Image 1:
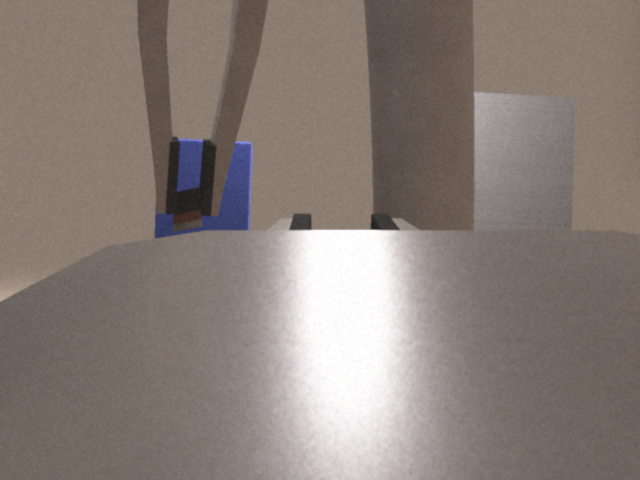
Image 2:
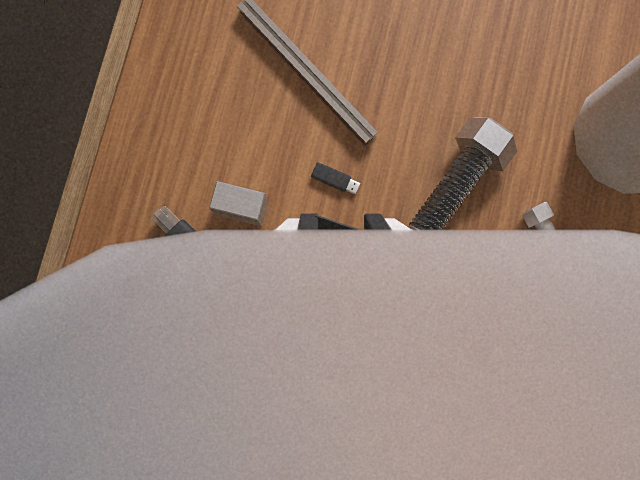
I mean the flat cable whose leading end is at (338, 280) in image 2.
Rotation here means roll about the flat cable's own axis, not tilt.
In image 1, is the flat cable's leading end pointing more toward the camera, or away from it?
toward
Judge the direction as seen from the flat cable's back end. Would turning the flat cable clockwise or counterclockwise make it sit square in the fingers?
counterclockwise
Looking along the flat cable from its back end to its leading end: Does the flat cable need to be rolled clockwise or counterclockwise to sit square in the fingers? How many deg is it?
24° counterclockwise
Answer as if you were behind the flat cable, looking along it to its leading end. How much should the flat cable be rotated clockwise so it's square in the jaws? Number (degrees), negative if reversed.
-24
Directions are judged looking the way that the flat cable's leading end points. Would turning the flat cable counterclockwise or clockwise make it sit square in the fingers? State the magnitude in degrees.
24° counterclockwise
